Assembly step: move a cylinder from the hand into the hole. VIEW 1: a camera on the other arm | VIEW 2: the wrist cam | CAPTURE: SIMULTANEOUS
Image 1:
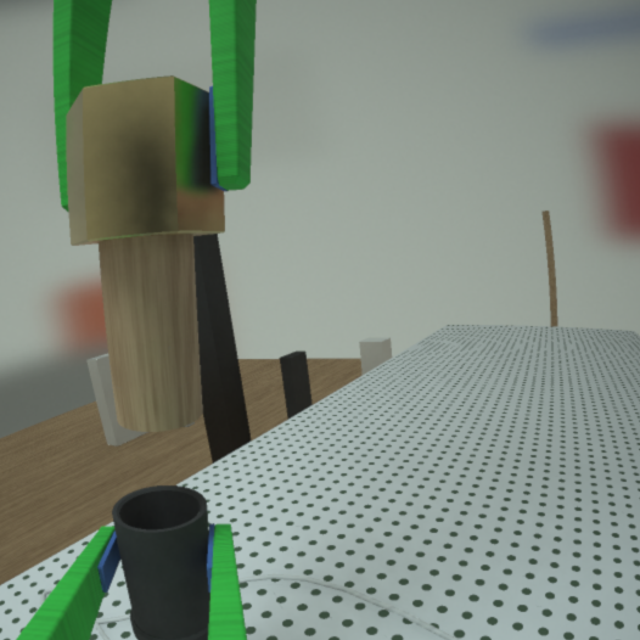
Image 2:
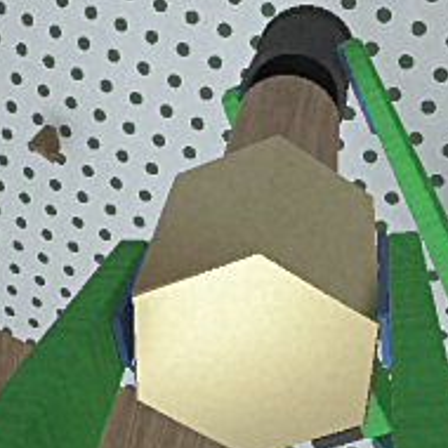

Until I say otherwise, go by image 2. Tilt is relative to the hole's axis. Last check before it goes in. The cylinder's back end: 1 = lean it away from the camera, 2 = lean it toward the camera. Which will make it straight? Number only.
2
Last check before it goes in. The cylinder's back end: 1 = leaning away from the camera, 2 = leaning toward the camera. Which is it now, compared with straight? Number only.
1
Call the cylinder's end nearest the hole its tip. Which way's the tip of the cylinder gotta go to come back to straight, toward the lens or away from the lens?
Away
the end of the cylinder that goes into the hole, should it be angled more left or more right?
right
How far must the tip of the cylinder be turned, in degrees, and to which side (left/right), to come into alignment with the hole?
3 degrees, right
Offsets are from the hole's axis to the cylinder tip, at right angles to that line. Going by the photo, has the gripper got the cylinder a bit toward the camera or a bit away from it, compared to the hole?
A bit toward the camera, 3.7 mm.
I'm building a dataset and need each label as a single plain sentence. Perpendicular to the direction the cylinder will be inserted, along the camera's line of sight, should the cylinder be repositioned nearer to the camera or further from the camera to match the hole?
It should be repositioned further from the camera.
